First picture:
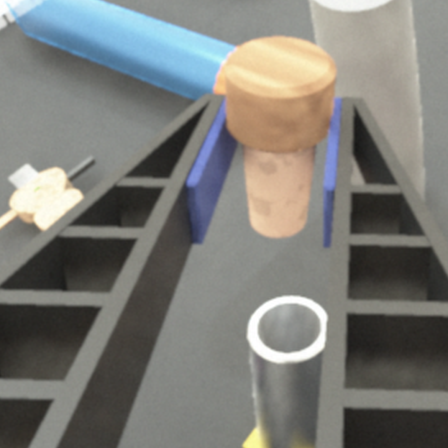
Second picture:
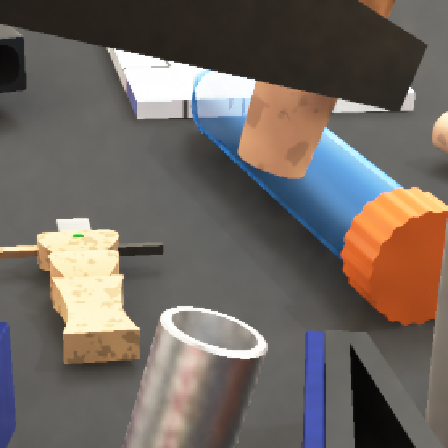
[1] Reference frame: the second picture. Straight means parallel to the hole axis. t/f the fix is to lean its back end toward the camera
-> false
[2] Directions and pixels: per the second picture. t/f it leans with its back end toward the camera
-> true
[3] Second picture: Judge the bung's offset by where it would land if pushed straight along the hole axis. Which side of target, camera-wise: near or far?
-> Far.
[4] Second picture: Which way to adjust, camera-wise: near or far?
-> Near.
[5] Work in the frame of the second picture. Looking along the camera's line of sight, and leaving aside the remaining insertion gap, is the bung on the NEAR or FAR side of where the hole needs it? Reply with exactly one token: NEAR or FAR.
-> FAR
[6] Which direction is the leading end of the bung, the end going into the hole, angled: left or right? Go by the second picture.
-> left
